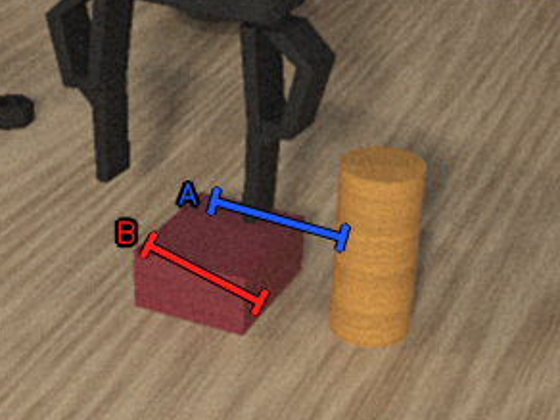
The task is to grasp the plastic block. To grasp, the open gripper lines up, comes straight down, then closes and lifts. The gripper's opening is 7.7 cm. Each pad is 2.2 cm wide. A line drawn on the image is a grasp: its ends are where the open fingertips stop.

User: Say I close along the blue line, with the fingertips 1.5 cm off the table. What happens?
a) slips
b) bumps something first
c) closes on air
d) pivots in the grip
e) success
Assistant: c
